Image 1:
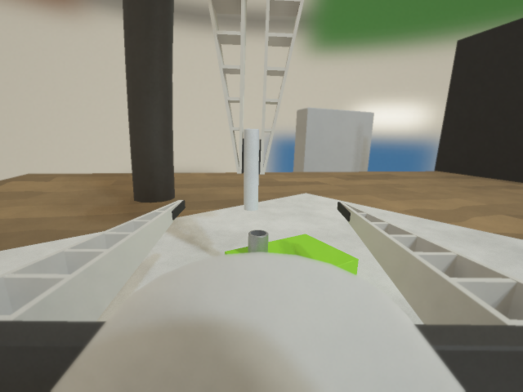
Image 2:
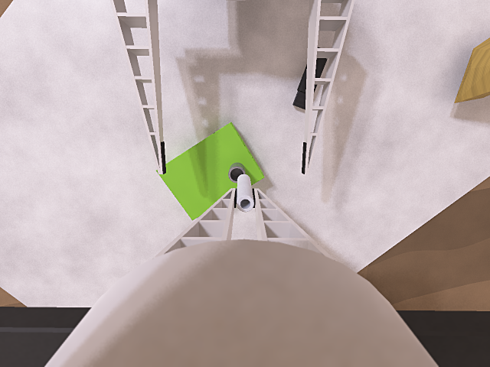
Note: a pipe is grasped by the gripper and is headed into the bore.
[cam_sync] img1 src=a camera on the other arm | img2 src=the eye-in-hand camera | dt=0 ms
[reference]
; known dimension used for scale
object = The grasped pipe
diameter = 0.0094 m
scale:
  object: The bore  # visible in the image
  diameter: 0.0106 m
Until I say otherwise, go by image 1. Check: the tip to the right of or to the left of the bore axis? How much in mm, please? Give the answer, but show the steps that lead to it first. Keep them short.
Tip at [250, 208], bore at [258, 233]
Gap along the axis ≈ 16.5 mm
Pushed straight in, it lands at [250, 232]
Its miss has a component of 8.1 px to the left
Scale that way ≈ 1.49 px/mm
Offset = 8.1 / 1.49 = 5.4 mm
Final answer: Left, 5.4 mm
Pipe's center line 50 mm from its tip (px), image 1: [251, 130]
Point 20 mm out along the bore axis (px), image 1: [259, 204]
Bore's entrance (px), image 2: [236, 174]
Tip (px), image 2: [243, 180]
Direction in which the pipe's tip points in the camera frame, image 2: [-0.02, -0.26, 0.97]
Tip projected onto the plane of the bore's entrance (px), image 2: [243, 175]
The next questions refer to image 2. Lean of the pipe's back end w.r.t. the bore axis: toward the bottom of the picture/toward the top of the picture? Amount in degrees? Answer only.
0°
